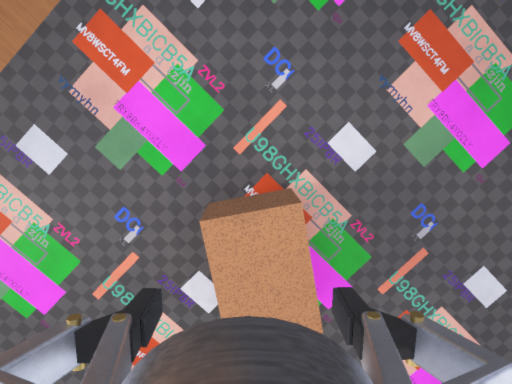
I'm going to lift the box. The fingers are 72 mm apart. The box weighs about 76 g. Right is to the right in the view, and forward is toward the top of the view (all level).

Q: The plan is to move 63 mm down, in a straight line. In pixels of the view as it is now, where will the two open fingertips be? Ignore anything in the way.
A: (188, 249) and (306, 248)

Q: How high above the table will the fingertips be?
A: 59 mm

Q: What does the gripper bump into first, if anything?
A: Nothing

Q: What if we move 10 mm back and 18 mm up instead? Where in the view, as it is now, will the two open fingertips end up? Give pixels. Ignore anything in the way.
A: (151, 350) and (342, 348)

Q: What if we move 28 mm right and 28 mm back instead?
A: (230, 358) and (393, 356)

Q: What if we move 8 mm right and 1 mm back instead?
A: (181, 302) and (350, 300)

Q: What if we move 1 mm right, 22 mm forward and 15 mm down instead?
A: (171, 238) and (329, 238)
